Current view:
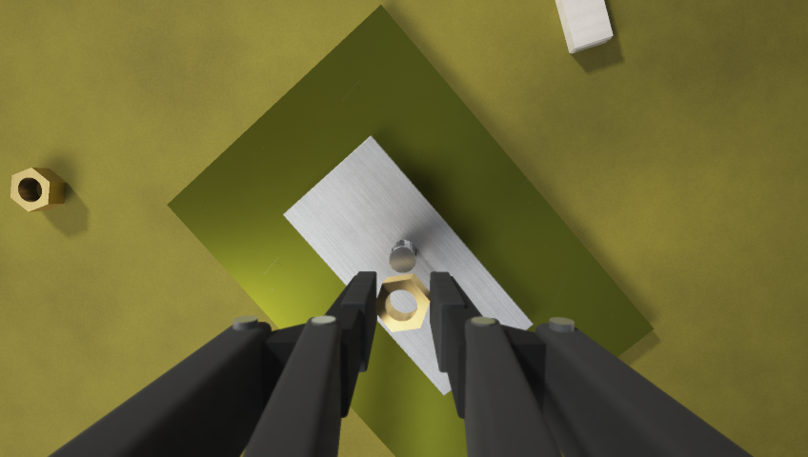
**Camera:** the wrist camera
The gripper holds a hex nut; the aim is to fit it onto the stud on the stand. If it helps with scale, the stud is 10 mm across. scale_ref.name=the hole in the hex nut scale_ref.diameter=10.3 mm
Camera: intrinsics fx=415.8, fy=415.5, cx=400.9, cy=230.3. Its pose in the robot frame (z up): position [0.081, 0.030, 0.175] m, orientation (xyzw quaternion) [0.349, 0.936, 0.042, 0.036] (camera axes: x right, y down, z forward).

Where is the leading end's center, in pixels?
(405, 298)

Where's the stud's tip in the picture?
(402, 259)

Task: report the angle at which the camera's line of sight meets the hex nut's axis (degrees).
18°

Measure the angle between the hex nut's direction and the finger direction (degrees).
9°

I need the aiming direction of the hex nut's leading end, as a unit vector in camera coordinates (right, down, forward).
[0.16, -0.12, 0.98]

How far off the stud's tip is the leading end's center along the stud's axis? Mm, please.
Unclear when looking along the axis: probably 0 to 14 mm. A look from the side would settle it.

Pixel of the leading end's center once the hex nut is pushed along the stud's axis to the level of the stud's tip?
(405, 291)

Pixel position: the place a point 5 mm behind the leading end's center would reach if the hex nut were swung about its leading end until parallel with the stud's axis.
(404, 302)

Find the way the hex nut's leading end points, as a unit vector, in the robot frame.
[-0.10, 0.07, -0.99]

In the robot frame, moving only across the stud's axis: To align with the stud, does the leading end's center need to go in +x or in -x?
-x

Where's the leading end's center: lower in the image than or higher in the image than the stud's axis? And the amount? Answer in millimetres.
lower, 11 mm

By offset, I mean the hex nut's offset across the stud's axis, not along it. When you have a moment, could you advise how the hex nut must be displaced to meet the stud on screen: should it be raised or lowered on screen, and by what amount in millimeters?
Raised, 11 mm

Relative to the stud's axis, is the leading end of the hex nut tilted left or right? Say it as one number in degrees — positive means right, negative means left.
7

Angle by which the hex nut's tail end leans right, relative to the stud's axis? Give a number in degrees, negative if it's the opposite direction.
-7

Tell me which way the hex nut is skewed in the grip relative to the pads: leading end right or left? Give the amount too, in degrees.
right, 9°

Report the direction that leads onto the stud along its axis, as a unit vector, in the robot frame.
[0.00, 0.00, -1.00]

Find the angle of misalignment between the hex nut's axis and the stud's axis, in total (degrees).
7°
